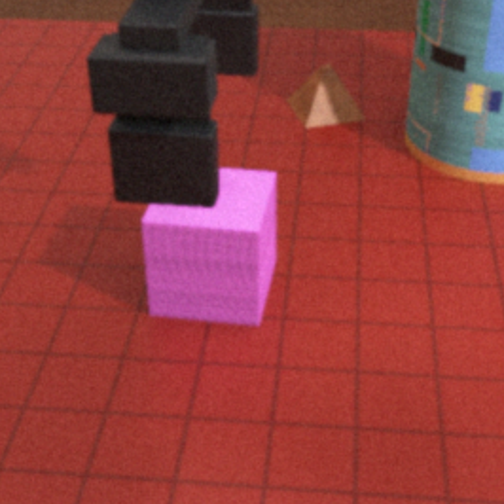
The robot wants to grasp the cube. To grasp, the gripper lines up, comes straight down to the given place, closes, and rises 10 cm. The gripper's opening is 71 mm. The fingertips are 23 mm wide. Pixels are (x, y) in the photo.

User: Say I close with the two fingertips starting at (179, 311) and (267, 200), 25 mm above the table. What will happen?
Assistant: It's held firmly, and lifts cleanly.
